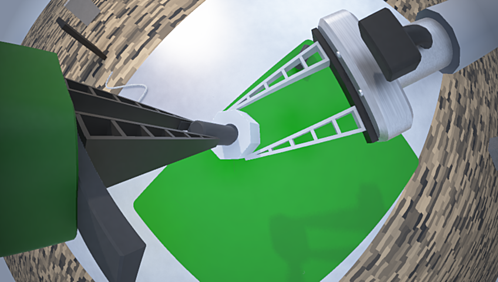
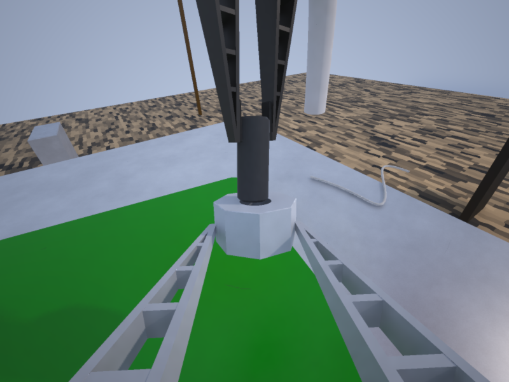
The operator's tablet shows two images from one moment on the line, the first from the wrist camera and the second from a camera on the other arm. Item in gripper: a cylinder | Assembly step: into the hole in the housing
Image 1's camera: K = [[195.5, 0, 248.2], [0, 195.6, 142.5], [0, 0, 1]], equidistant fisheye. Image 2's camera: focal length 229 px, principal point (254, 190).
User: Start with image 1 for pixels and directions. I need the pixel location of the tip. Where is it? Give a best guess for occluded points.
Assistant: (228, 135)
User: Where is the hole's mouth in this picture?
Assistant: (229, 133)
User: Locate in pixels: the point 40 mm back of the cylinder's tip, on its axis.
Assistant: (197, 132)
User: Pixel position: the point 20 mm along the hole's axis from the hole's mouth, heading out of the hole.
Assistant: (216, 132)
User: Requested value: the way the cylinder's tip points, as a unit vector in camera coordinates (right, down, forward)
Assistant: [0.43, 0.02, 0.90]
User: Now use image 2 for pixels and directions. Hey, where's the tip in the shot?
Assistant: (252, 199)
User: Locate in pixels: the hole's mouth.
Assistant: (255, 201)
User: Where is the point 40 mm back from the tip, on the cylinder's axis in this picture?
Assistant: (253, 123)
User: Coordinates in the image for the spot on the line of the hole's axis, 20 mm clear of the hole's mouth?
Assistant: (254, 163)
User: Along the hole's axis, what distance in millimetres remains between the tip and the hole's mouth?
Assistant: 0.5 mm
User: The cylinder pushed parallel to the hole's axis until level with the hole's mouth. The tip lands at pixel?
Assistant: (252, 200)
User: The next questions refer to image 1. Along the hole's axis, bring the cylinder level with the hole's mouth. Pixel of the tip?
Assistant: (228, 135)
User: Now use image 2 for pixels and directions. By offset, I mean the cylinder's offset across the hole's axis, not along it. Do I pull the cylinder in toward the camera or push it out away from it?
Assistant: Pull it in toward the camera, 1.5 mm.
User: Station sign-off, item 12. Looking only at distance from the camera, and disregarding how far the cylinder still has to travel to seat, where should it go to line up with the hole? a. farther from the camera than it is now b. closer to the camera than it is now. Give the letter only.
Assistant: b
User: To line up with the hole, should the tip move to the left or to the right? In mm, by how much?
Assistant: Right, 1.4 mm
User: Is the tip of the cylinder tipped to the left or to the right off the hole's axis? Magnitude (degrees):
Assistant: Left, 2°
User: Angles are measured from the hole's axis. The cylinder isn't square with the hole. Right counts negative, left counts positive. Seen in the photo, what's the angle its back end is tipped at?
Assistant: -2°
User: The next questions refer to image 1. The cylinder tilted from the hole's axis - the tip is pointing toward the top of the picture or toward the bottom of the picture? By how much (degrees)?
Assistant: Down, 1°
